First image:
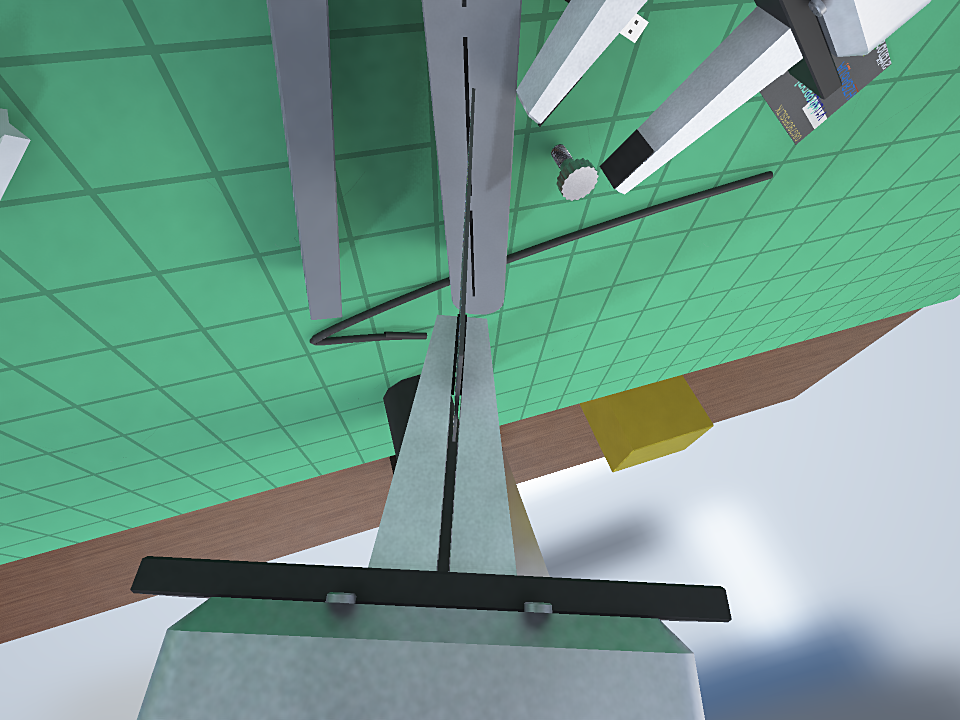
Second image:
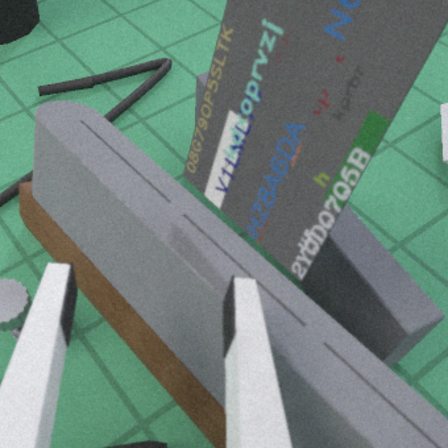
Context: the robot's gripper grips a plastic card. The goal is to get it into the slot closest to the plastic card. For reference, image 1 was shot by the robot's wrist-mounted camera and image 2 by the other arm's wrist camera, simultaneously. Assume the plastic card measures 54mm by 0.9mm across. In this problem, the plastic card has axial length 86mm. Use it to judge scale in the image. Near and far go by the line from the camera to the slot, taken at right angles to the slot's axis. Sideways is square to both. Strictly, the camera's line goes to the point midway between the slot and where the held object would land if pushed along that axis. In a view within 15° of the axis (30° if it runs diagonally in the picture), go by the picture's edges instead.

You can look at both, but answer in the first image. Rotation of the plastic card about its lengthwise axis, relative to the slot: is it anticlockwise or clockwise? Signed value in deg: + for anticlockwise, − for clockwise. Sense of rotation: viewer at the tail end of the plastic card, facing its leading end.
-5
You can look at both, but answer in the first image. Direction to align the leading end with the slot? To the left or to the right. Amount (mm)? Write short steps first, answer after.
Leading end at (468, 168), slot at (468, 128)
Gap along the axis ≈ 11.6 mm
Pushed straight in, it lands at (470, 147)
Its miss has a component of 3.8 px to the right
Scale that way ≈ 2.93 px/mm
Offset = 3.8 / 2.93 = 1.3 mm
Answer: left, 1.3 mm
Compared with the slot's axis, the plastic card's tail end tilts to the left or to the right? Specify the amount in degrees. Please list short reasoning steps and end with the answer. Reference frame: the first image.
Leading end at (468, 168)
50 mm back along its center line: (462, 289)
If it were straight, that would be at (458, 283)
The difference has a component of 4.4 px to the right
At about 3.57 px/mm, that's 4.4 / 3.57 = 1.2 mm
Its tail end leans asin(1.2 / 50) = 1° that way, so its leading end points to the left
Answer: right, 1°
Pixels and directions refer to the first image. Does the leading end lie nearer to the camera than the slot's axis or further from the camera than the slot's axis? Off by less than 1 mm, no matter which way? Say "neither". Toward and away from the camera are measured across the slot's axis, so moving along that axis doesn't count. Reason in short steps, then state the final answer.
The first image: leading end at (468, 168), slot at (468, 128)
The second image: leading end at (237, 224), slot at (240, 266)
Let g be the gap along the axis, d the offset away from the first image's camera, and s the offset to the right in the first image
s ≈ 1.3 mm
In the first image it looks 11.8 mm out along the axis: 0.53 g + 0.85 d - 0.01 s = 11.8
In the second image it looks 10.8 mm out along the axis: 0.8 g + 0.33 d - 0.51 s = 10.8
Solving: g = 11.6 mm, d = 6.7 mm
Answer: further
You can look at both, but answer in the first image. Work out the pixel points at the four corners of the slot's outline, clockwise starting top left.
(463, 40), (467, 40), (472, 193), (468, 193)
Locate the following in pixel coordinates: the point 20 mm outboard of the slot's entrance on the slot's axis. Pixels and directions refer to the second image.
(265, 214)
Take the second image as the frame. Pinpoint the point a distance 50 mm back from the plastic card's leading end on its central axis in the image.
(306, 39)
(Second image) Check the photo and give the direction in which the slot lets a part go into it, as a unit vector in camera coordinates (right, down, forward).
[-0.25, 0.65, 0.72]
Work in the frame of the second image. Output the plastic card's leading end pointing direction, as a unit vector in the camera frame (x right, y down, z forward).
[-0.21, 0.67, 0.71]
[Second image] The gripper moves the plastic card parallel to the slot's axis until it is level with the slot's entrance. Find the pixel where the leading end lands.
(224, 253)
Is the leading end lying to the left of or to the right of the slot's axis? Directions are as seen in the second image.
left
